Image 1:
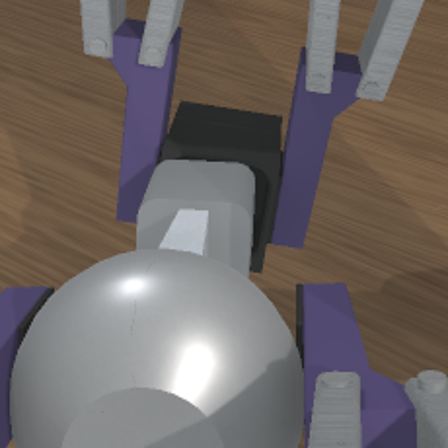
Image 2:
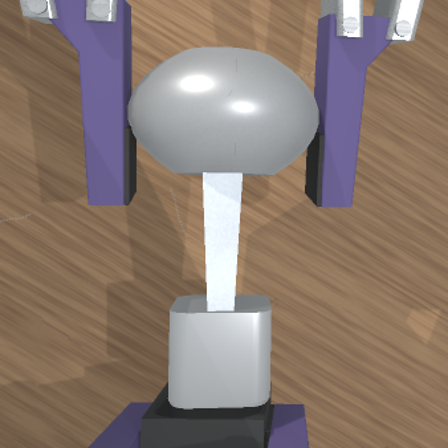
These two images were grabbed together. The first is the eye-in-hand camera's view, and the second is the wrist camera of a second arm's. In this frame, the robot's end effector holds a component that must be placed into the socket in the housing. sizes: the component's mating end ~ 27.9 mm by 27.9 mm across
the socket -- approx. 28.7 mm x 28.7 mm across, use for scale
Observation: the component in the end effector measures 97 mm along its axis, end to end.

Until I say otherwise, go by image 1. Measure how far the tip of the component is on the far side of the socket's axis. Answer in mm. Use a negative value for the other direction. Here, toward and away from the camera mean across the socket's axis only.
-2
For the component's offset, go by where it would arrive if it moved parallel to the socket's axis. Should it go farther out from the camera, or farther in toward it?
Farther out from the camera, 2 mm.
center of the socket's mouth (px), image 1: (212, 211)
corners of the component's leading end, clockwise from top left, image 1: (156, 158), (253, 164), (249, 253), (154, 248)
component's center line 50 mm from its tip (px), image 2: (223, 219)
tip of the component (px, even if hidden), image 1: (203, 206)
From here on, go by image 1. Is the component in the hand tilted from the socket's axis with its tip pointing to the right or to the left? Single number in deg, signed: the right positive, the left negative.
0
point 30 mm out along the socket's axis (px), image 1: (201, 266)
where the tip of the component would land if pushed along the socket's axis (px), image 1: (204, 202)
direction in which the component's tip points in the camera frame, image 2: [-0.02, 1.00, -0.02]
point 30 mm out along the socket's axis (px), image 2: (213, 295)
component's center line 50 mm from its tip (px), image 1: (179, 308)
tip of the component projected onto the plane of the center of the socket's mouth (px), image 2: (220, 400)
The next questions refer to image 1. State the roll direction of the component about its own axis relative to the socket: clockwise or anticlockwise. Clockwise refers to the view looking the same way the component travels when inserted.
anticlockwise
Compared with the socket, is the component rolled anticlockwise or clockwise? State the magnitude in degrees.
anticlockwise, 6°
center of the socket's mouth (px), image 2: (212, 397)
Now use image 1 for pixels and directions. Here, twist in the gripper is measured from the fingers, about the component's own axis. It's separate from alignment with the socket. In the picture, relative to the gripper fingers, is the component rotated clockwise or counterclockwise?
It's rotated clockwise.
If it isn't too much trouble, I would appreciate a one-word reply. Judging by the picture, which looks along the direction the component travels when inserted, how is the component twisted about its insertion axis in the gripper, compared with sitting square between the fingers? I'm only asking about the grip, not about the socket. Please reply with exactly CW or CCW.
CW
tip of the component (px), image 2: (220, 391)
